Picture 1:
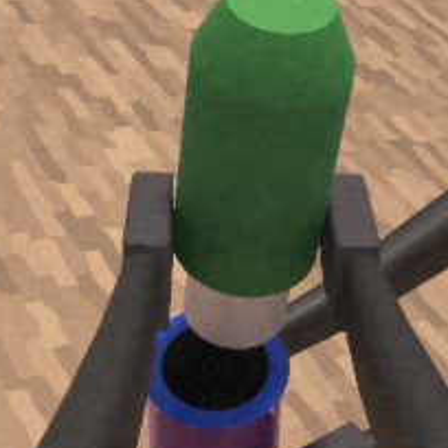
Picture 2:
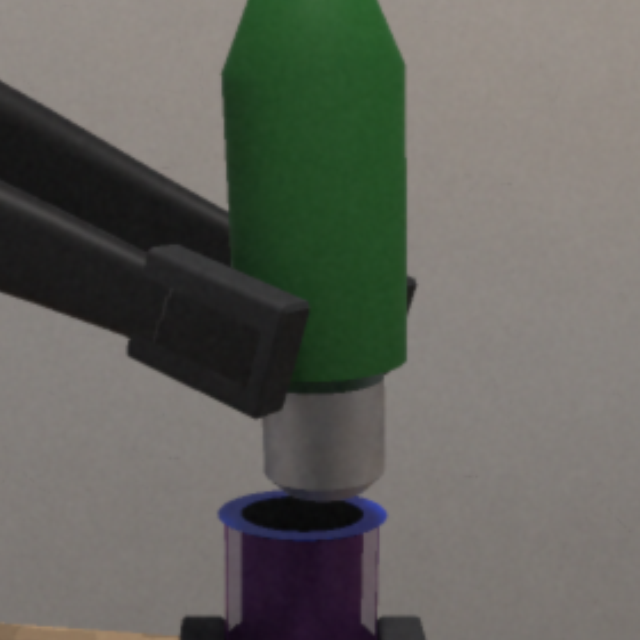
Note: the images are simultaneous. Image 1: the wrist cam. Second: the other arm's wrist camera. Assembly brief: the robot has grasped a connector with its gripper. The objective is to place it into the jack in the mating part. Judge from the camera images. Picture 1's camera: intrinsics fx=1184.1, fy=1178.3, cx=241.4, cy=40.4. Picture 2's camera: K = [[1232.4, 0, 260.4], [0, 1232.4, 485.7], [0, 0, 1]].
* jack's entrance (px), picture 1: (215, 365)
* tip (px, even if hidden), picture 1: (232, 316)
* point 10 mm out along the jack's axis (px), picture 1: (216, 313)
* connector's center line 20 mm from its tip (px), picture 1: (250, 205)
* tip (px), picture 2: (325, 486)
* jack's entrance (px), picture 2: (302, 513)
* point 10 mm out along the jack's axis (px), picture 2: (303, 425)
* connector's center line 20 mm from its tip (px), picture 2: (319, 301)
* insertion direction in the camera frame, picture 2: [0.00, 0.96, 0.28]
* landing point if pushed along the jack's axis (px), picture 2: (324, 524)
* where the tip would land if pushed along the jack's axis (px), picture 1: (232, 338)
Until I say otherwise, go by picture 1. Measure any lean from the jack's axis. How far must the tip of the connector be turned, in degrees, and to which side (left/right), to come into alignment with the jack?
5 degrees, right
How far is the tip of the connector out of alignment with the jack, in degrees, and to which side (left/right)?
5 degrees, left
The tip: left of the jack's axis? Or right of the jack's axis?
right
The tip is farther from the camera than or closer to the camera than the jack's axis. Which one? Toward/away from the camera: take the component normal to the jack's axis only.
farther
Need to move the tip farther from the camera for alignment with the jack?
no
